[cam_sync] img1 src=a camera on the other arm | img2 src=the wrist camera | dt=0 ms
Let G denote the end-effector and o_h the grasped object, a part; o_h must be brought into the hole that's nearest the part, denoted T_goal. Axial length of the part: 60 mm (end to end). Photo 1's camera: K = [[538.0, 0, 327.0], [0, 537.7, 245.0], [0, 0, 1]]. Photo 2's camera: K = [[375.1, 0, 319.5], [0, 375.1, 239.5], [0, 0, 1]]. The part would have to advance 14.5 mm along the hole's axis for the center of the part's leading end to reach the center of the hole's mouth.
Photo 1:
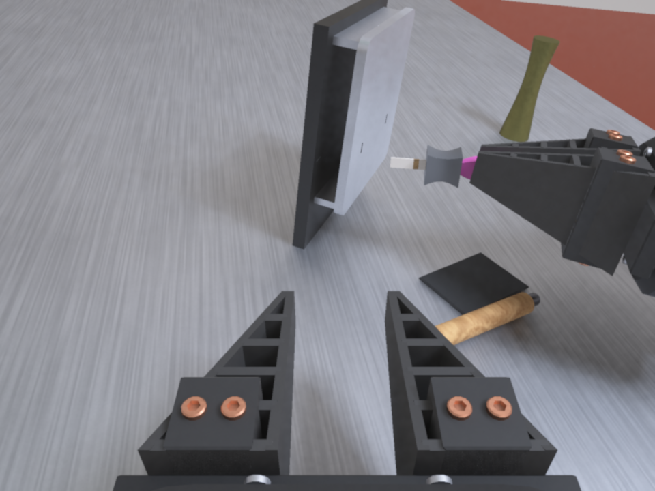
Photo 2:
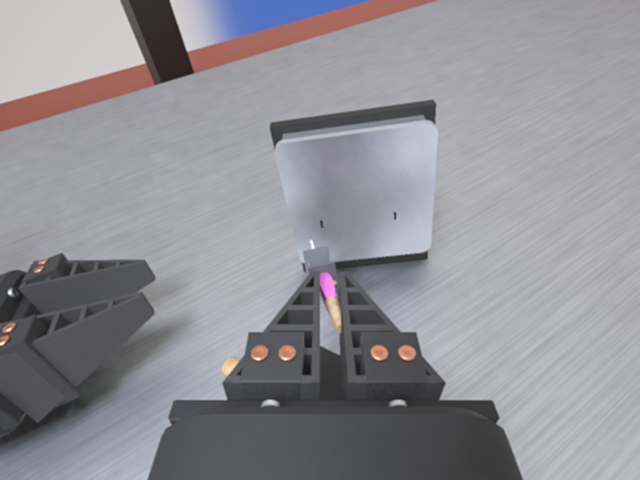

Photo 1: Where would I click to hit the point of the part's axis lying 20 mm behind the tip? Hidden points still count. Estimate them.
(439, 165)
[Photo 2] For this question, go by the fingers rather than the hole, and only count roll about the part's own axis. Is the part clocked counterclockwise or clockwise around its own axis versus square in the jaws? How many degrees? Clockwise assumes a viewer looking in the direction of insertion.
Hard to tell from this view: probably between 9° clockwise and 20° counterclockwise. A closer look or another angle would help.
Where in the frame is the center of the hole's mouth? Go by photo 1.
(361, 147)
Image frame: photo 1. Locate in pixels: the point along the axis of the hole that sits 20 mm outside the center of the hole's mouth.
(406, 160)
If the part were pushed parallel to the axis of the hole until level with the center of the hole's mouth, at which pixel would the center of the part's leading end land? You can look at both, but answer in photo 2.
(311, 225)
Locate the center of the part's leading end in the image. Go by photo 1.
(390, 162)
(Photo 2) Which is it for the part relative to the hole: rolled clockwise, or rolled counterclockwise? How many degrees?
Can't tell exactly from this view: probably between 18° clockwise and 11° counterclockwise. I'd look again from closer, or from another side.
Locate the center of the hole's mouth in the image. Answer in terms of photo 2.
(321, 224)
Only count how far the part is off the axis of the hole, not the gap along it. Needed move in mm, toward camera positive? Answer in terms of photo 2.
1 mm
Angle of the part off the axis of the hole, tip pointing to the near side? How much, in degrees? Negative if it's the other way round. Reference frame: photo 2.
-8
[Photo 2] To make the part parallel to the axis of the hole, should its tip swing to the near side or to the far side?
Near side
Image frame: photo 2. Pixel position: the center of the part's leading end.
(311, 243)
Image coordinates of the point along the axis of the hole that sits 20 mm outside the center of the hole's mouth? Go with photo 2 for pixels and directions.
(321, 249)
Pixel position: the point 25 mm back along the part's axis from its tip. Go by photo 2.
(321, 273)
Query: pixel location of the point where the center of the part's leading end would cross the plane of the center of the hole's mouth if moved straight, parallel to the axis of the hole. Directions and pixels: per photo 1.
(357, 153)
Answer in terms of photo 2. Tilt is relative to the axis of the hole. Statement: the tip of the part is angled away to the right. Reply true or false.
false
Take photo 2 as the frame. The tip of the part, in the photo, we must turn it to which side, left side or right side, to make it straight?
right
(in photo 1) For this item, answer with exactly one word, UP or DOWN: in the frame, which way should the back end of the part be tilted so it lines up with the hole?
DOWN
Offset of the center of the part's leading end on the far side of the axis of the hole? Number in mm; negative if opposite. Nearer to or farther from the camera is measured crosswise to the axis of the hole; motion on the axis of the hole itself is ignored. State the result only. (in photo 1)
-5
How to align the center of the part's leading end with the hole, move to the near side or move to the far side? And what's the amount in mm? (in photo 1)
Far side, 5 mm
